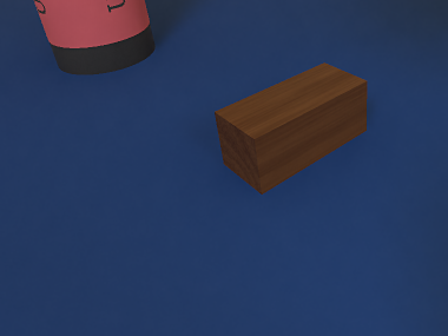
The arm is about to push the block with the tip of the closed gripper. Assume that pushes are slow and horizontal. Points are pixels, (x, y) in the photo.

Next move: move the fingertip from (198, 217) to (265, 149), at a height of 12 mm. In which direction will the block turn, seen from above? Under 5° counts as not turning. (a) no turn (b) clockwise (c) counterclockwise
a
